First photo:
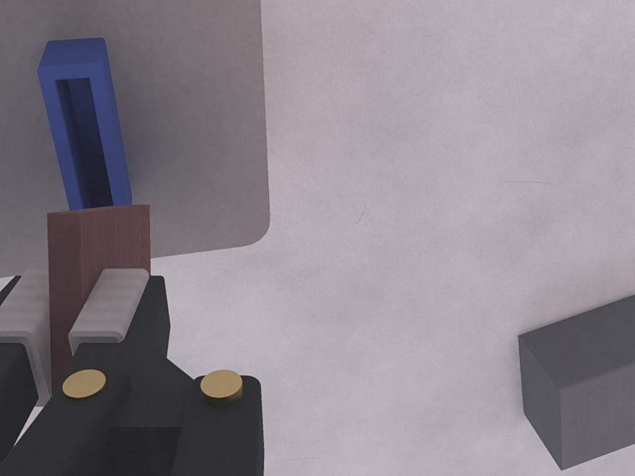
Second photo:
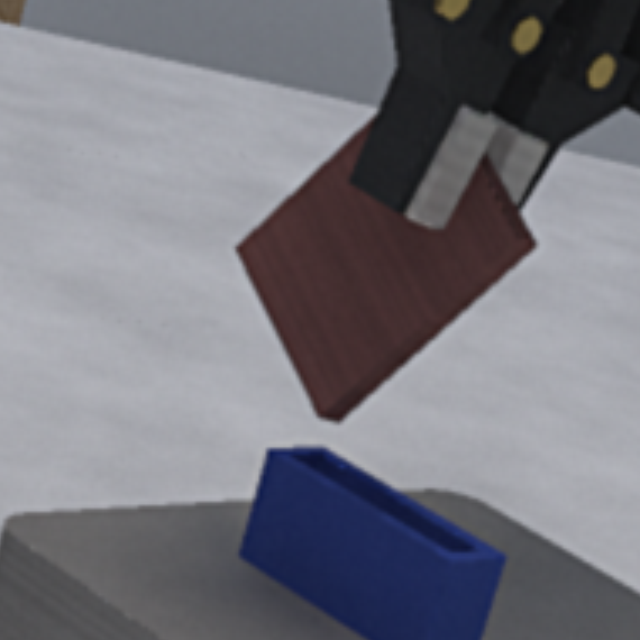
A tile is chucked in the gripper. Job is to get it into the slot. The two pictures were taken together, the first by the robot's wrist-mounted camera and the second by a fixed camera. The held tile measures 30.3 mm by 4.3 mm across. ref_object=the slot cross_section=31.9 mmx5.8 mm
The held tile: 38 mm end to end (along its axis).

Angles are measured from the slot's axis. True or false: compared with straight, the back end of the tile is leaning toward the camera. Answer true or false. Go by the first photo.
true

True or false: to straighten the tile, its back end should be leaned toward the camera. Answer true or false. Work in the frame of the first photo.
false

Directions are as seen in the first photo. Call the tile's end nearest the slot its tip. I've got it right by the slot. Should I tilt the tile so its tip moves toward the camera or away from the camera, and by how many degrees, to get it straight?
Tip toward the camera, 27°

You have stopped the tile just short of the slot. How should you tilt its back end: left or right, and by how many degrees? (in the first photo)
Right, 17°

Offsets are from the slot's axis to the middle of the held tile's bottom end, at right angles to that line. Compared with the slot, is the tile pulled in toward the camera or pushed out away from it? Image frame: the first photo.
Pushed out

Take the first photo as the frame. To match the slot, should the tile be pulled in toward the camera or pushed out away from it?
Pulled in

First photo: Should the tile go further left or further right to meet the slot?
left

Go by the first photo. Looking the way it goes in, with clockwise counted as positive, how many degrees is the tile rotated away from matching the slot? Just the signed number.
+3

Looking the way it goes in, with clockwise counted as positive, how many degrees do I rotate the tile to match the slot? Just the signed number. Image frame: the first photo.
-3

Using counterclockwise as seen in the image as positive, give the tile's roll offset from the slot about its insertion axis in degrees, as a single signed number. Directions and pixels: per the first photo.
-3
